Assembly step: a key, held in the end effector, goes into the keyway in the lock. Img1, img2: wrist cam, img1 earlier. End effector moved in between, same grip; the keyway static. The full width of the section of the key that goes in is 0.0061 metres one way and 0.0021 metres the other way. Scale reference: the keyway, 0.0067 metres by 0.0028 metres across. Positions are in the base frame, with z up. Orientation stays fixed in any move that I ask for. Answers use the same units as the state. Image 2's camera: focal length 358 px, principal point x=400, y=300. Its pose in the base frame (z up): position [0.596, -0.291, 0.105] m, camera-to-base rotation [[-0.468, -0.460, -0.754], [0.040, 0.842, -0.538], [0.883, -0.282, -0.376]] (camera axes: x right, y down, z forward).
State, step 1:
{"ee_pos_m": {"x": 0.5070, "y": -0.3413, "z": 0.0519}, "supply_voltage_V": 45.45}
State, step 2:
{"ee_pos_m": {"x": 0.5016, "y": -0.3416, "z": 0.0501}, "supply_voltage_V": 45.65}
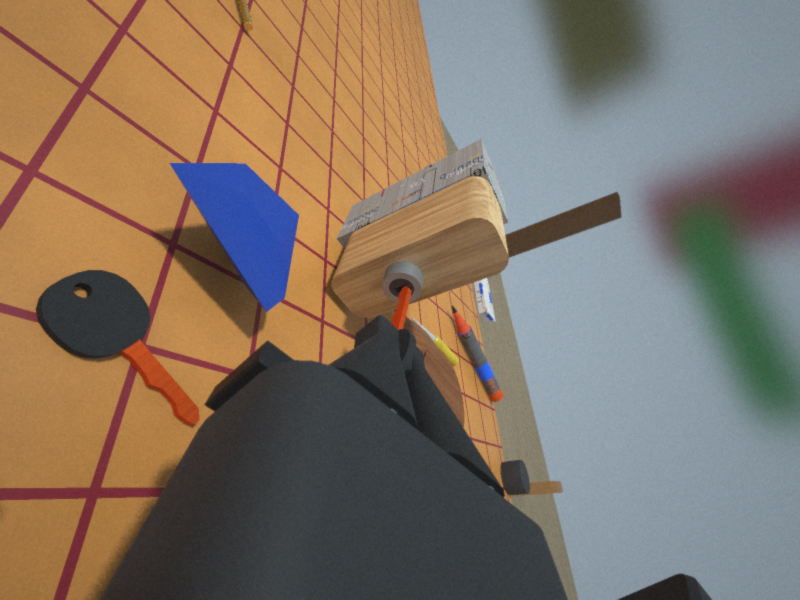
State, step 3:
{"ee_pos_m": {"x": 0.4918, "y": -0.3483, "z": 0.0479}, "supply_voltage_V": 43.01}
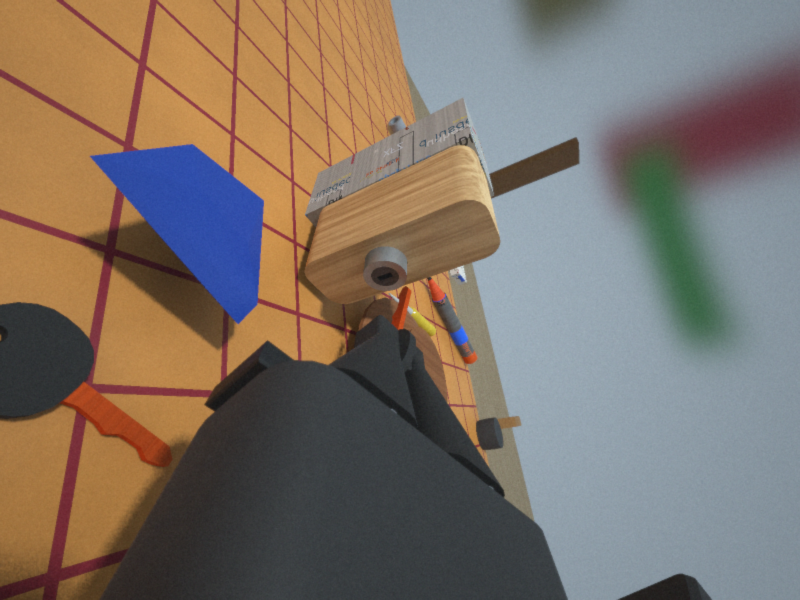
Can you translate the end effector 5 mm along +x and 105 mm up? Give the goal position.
{"x": 0.4968, "y": -0.3483, "z": 0.1529}

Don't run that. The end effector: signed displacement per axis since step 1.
{"x": -0.0152, "y": -0.0070, "z": -0.0040}
